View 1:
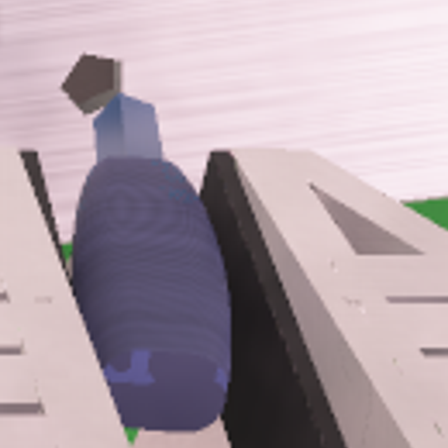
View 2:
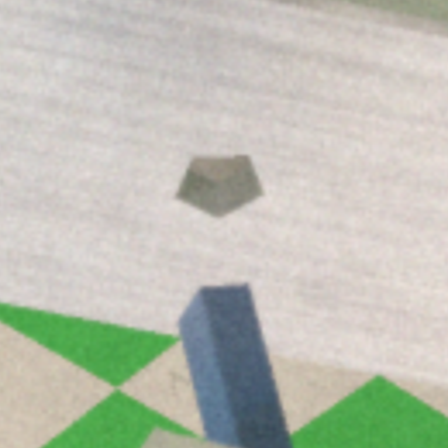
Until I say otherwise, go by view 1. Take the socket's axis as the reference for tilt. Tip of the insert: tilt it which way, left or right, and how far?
10.6° to the left

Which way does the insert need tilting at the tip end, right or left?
Left

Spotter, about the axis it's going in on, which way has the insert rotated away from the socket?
Clockwise

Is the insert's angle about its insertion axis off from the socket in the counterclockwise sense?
No.
